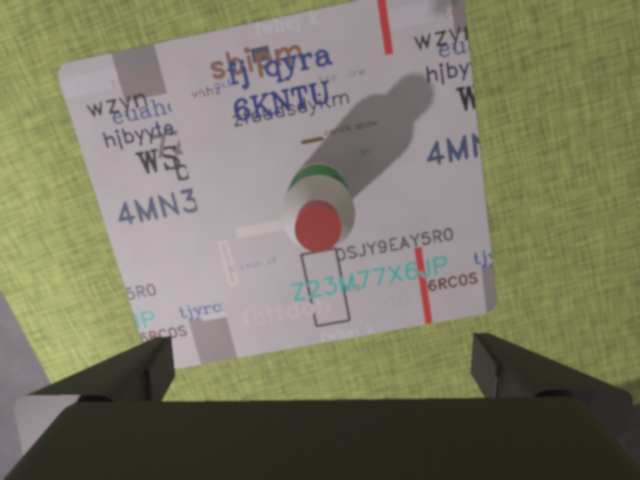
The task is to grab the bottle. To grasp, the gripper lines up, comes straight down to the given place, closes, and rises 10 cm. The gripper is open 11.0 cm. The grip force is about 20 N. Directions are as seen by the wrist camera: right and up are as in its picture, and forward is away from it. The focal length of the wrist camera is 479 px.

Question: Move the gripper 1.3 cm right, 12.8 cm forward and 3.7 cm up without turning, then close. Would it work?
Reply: No

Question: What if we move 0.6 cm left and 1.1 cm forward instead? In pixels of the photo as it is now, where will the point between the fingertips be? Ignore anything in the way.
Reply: (306, 347)

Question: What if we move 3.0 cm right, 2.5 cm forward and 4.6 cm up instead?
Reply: (394, 230)

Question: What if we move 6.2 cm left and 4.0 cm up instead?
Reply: (155, 246)

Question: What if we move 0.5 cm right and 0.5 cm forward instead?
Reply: (336, 351)
